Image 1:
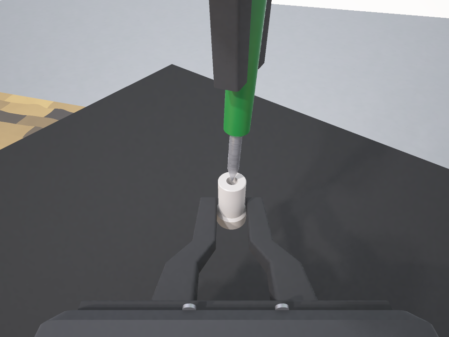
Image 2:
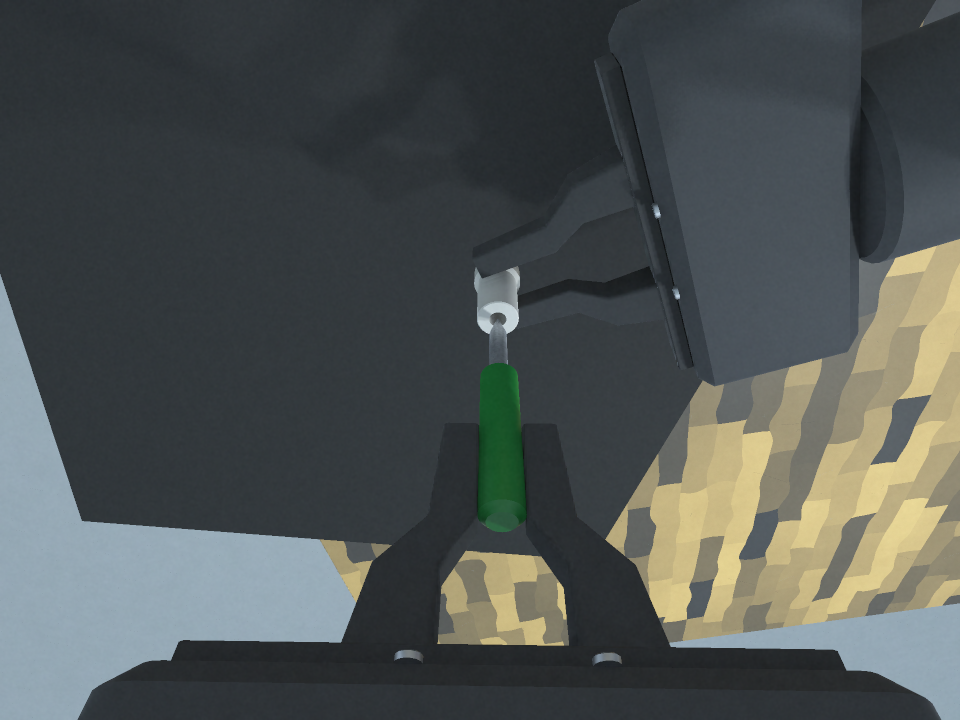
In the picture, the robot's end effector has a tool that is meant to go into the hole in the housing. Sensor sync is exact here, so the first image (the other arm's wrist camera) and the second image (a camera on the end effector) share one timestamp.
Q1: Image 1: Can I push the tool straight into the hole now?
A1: Not yet. Swing the tool's rear end 2 degrees left, pivoting on its tip. Then push it straight in.
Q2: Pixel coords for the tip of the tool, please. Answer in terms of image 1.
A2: (232, 180)
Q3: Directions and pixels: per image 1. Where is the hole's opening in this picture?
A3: (232, 180)
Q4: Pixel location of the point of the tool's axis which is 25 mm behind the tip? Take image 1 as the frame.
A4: (235, 143)
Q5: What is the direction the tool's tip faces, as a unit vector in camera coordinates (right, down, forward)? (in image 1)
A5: [-0.04, 0.73, 0.68]
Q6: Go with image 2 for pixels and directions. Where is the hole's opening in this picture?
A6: (497, 319)
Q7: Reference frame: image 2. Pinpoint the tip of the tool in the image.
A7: (497, 319)
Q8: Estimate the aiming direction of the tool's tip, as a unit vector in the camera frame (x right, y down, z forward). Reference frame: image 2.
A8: [0.01, -0.61, 0.79]
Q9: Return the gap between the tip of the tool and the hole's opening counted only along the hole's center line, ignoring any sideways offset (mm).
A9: 0.2
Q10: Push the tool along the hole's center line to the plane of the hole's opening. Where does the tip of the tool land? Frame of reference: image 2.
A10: (497, 319)
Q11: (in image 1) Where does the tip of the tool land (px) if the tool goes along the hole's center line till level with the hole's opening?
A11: (232, 180)
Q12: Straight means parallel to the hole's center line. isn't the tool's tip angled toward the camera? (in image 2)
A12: no
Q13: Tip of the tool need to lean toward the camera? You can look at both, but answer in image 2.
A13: Yes
